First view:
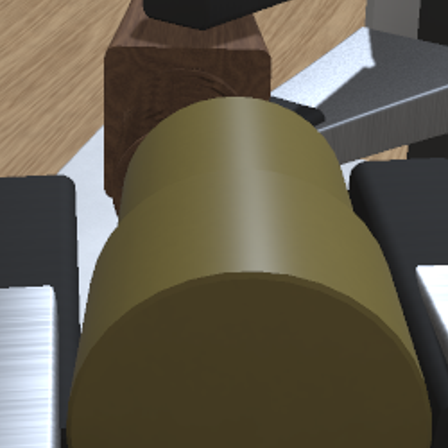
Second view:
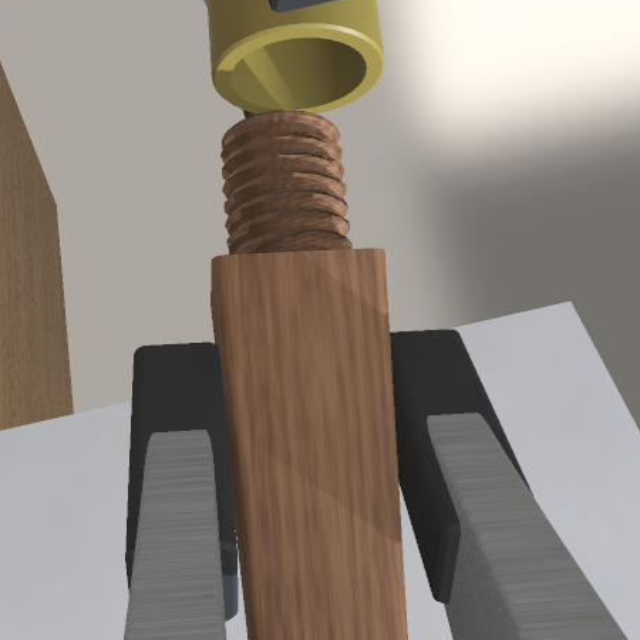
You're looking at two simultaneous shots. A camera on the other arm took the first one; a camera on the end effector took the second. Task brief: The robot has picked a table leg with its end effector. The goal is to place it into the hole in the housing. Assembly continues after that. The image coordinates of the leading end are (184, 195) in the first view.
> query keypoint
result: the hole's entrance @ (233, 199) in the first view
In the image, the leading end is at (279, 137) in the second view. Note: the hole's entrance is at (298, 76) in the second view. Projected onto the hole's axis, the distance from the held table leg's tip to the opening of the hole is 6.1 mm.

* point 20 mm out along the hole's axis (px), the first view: (229, 125)
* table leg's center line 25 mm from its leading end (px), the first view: (186, 110)
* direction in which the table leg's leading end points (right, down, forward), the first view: [-0.02, 0.30, -0.95]
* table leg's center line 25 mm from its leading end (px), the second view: (295, 320)
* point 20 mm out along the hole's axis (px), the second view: (312, 219)
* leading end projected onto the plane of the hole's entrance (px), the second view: (276, 96)
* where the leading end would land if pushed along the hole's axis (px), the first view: (183, 221)

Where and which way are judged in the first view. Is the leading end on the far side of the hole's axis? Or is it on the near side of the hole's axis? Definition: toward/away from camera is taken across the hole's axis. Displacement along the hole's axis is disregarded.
far side
